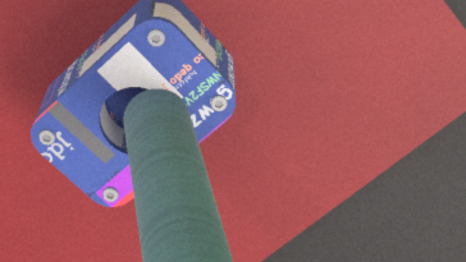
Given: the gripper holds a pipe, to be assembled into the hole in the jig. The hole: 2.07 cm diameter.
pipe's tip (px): (156, 119)
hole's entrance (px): (136, 122)
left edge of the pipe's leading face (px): (123, 116)
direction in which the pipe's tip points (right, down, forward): [-0.16, -0.56, 0.82]
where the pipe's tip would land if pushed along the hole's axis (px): (157, 117)

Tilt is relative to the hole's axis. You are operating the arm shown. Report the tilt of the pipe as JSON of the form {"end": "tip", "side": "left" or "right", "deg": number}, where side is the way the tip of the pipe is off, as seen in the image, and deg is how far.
{"end": "tip", "side": "left", "deg": 8}

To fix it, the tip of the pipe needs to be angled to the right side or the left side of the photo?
It needs to be angled to the right side.

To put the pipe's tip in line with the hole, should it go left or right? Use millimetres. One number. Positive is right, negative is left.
-5

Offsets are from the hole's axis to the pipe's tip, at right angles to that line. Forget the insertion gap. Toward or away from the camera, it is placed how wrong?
Too much toward the camera

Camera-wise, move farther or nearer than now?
Farther
